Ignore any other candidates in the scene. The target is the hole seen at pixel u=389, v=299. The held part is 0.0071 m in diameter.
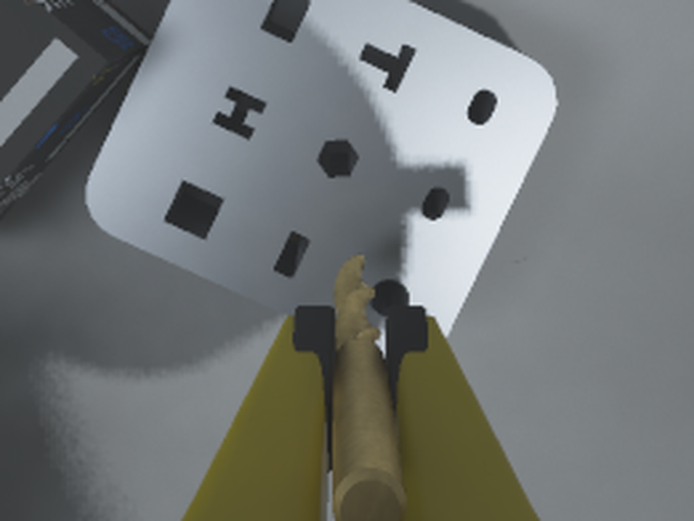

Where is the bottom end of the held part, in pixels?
[352, 271]
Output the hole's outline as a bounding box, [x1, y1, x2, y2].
[370, 281, 407, 317]
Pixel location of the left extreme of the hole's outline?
[370, 300]
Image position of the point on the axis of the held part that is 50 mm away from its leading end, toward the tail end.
[362, 400]
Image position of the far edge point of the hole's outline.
[390, 317]
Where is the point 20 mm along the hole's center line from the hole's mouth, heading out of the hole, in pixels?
[395, 352]
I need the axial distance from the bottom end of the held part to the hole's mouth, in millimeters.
7.6 mm
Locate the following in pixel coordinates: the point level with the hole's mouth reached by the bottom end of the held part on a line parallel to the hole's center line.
[352, 255]
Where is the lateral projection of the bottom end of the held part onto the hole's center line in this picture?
[391, 318]
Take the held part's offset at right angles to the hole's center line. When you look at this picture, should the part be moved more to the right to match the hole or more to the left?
right
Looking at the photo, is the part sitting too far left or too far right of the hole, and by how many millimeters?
Too far left, 6.6 mm
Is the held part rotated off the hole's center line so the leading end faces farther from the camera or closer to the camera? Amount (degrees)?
Farther, 5.7 degrees
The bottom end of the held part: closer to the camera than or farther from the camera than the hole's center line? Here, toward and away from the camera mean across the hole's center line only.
Closer
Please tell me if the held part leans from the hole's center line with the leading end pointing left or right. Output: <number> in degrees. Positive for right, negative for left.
-1.5
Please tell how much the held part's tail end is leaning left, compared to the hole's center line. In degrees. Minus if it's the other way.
-1.5
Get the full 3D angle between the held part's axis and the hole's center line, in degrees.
5.8 degrees
